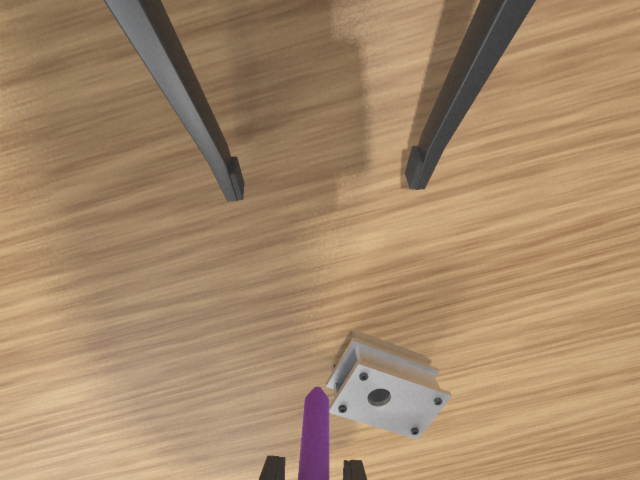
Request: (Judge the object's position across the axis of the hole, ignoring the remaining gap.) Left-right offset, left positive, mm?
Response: 29.4 mm

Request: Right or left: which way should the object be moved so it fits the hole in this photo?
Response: right

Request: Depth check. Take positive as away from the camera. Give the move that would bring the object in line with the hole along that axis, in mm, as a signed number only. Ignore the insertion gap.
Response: +14.1

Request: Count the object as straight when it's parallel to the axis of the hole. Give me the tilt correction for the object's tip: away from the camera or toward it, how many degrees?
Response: Toward the camera, 3°

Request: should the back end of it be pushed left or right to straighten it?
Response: right
